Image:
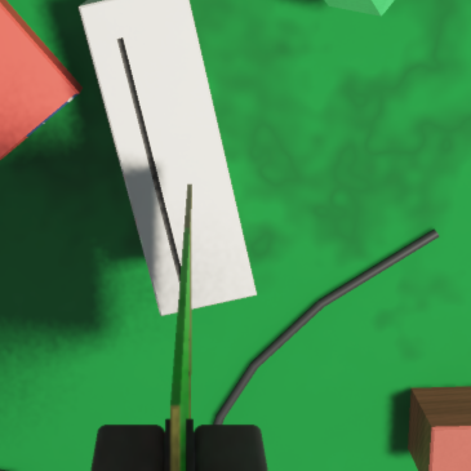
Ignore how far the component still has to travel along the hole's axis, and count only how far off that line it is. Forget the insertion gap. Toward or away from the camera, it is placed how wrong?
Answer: Too far away from the camera
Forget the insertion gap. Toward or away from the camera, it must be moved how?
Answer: Toward the camera
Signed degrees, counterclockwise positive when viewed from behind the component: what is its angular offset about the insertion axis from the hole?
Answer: -13
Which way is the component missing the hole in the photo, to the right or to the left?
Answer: It's missing it to the right.
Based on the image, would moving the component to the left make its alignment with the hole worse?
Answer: No
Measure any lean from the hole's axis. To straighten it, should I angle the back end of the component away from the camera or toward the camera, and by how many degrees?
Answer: Away from the camera, 3 degrees
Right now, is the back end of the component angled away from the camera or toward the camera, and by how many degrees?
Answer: Toward the camera, 3 degrees
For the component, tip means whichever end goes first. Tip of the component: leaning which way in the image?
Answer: Right
